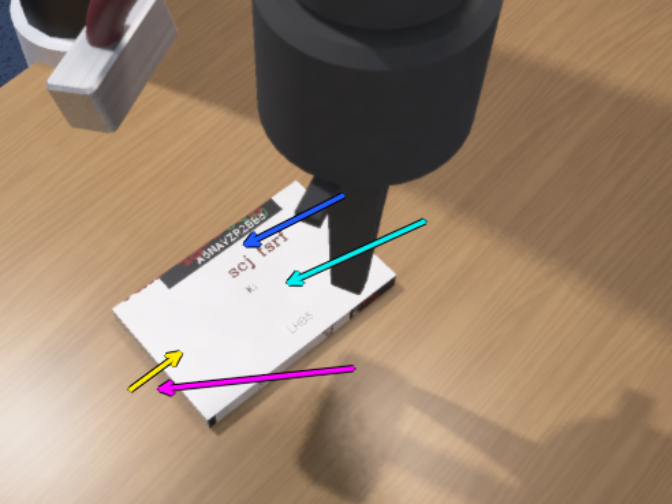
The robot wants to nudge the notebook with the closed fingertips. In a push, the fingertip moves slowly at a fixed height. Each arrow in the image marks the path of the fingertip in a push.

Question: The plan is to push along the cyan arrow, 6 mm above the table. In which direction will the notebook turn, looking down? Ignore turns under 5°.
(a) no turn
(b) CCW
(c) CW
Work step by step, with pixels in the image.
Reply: The push goes from (423, 221) to (289, 282).
In the image, it goes mostly left.
The center of mass is at (255, 296).
The push's line passes through the center of mass.
Pushing left, through the center of mass, slides it with almost no turn.
Answer: a
